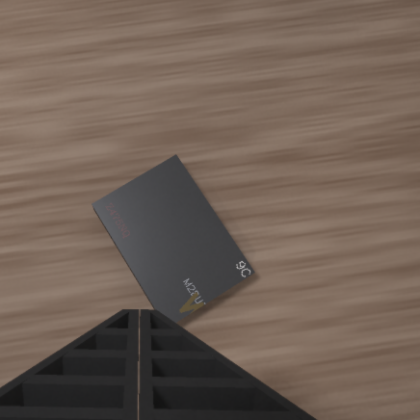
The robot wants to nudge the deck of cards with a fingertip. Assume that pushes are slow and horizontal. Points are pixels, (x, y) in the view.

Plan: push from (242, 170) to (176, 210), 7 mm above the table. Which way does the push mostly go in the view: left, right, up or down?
left

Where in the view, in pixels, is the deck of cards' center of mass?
(170, 239)

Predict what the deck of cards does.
It slides, and turns counterclockwise by about 25° (seen from above).
